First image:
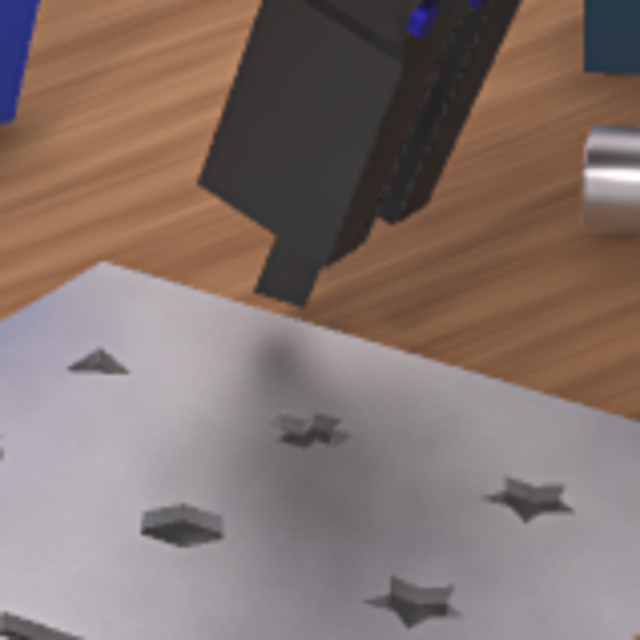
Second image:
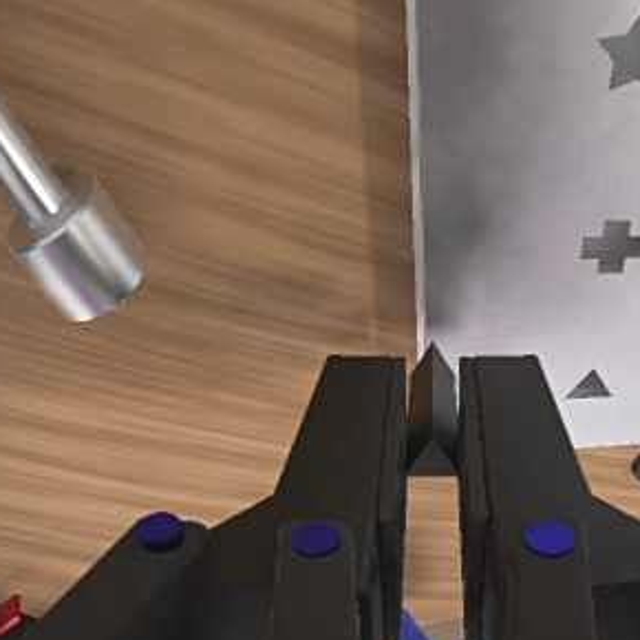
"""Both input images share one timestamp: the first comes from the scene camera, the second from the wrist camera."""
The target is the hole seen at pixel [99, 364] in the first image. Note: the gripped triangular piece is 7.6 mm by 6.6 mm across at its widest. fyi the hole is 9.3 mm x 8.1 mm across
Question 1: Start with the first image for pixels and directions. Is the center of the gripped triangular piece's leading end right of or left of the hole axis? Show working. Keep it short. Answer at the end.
Leading end at [279, 292], hole at [99, 364]
Gap along the axis ≈ 3.7 mm
Pushed straight in, it lands at [277, 317]
Its miss has a component of 175.2 px right
Scale that way ≈ 7.35 px/mm
Offset = 175.2 / 7.35 = 23.8 mm
So: right

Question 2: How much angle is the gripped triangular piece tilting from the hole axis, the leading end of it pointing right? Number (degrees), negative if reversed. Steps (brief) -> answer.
Leading end at [279, 292]
10 mm back along its center line: [303, 233]
If it were straight, that would be at [283, 225]
The difference has a component of 19.6 px right
At about 7.29 px/mm, that's 19.6 / 7.29 = 2.7 mm
Its tail end leans asin(2.7 / 10) = 16° that way, so its leading end points left
So: -16

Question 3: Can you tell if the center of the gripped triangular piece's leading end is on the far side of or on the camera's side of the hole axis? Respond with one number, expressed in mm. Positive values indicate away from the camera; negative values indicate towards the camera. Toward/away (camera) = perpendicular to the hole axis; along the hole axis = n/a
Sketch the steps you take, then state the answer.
The first image: leading end at [279, 292], hole at [99, 364]
The second image: leading end at [432, 364], hole at [589, 388]
Let g be the gap along the axis, d the offset away from the first image's camera, and s the offset to the right in the first image
s ≈ 23.9 mm
In the first image it looks 11.3 mm out along the axis: 0.9 g + 0.43 d - 0.01 s = 11.3
In the second image it looks -24.4 mm across the axis (right is positive): -0.97 d - 0.24 s = -24.4
Solving: g = 3.6 mm, d = 19.2 mm
So: +19.2
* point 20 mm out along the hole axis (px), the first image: [104, 224]
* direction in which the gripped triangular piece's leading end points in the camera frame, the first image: [-0.38, 0.71, 0.60]
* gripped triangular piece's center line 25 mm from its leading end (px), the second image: [432, 450]
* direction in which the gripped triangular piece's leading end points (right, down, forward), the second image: [0.00, -0.29, 0.96]
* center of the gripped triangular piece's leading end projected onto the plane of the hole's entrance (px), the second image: [432, 348]

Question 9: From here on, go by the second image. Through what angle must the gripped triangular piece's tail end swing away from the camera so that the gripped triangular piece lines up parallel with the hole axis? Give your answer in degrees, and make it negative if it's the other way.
+18
